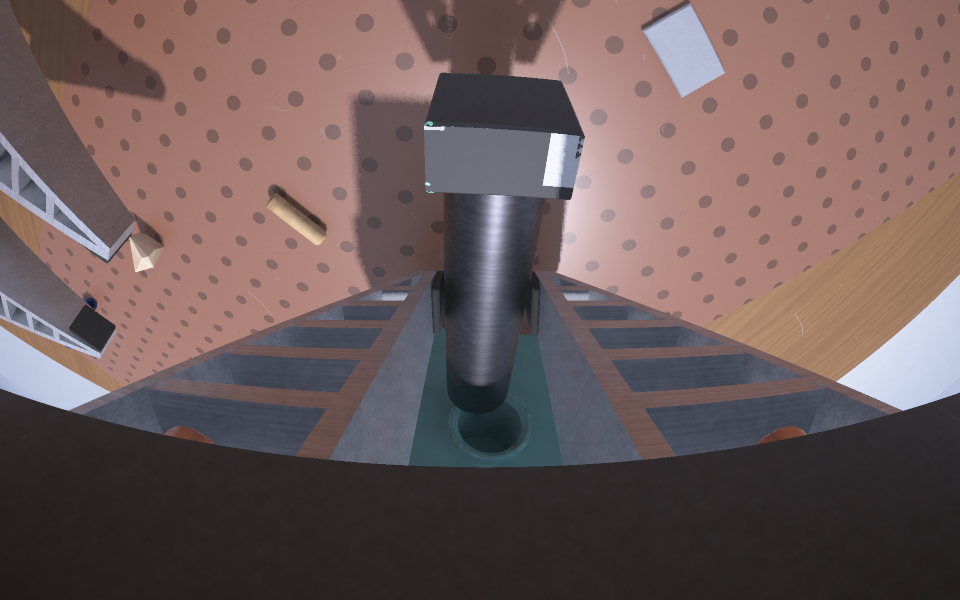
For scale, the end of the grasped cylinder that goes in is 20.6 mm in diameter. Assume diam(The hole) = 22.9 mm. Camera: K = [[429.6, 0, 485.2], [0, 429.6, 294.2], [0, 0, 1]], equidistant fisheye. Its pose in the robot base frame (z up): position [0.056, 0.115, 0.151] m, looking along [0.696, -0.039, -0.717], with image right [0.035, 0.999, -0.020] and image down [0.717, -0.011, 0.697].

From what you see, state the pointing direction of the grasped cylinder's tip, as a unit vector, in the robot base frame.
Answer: [0.99, -0.10, -0.07]
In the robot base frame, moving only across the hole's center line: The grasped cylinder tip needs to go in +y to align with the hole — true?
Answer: Yes
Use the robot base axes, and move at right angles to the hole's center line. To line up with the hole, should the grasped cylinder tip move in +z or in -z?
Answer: +z
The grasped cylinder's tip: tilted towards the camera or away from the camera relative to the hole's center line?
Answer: Away
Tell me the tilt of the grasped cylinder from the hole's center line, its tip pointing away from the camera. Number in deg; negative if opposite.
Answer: 4.4
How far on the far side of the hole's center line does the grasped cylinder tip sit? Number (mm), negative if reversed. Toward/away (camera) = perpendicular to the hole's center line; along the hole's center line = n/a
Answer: 4.9
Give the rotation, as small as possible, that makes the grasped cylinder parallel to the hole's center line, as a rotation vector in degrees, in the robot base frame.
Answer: [-1, -4, -3]
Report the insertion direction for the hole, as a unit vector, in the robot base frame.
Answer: [0.99, -0.14, 0.00]
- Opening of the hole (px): (490, 421)
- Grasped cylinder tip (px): (477, 386)
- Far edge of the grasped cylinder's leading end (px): (482, 361)
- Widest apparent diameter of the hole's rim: 65 px
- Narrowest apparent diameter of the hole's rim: 55 px
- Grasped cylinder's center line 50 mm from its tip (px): (486, 284)
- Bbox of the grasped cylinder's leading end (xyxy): [446, 361, 507, 414]
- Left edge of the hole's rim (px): (458, 415)
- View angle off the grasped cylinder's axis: 29.5 degrees
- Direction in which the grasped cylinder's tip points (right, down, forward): [-0.06, 0.66, 0.75]
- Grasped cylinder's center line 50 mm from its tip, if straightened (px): (495, 275)
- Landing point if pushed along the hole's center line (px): (474, 406)
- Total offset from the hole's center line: 8.3 mm
